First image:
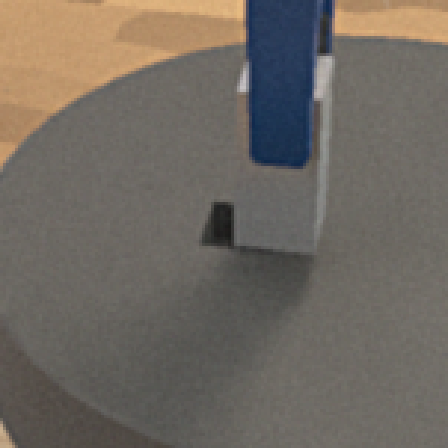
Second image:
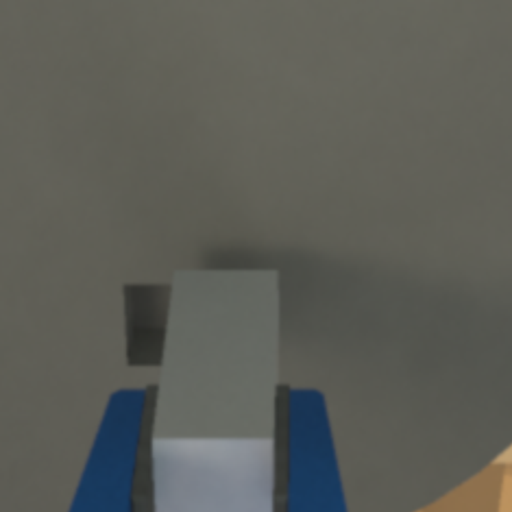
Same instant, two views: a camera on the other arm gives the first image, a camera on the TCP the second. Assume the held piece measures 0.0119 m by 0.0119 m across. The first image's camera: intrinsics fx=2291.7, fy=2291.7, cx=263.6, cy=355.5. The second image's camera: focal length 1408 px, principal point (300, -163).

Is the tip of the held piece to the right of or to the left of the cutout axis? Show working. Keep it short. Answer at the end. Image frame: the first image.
Tip at (280, 227), cutout at (245, 227)
Gap along the axis ≈ 5.2 mm
Pushed straight in, it lands at (279, 256)
Its miss has a component of 34.7 px to the right
Scale that way ≈ 6.68 px/mm
Offset = 34.7 / 6.68 = 5.2 mm
Answer: right

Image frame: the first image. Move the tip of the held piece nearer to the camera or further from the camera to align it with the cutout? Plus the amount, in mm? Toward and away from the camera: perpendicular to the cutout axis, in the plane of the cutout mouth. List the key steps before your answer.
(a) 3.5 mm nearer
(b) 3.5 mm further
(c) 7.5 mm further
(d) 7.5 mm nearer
The first image: tip at (280, 227), cutout at (245, 227)
The second image: tip at (226, 312), cutout at (175, 325)
Let g be the gap along the axis, d the offset away from the first image's camera, and s the offset to the right in the first image
s ≈ 5.2 mm
In the first image it looks 0.1 mm out along the axis: 0.83 g + 0.56 d - 0.01 s = 0.1
In the second image it looks 5.8 mm across the axis (right is positive): -0.96 d - 0.27 s = 5.8
Solving: g = 5.2 mm, d = -7.5 mm
Answer: c
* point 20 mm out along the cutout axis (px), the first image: (248, 113)
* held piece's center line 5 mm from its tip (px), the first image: (281, 198)
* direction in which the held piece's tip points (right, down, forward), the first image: [-0.03, 0.79, 0.61]
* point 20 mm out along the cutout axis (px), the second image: (159, 449)
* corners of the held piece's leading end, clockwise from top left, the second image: (174, 270), (277, 270), (278, 353), (177, 353)
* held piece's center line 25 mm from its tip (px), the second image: (214, 478)
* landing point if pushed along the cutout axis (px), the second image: (229, 283)
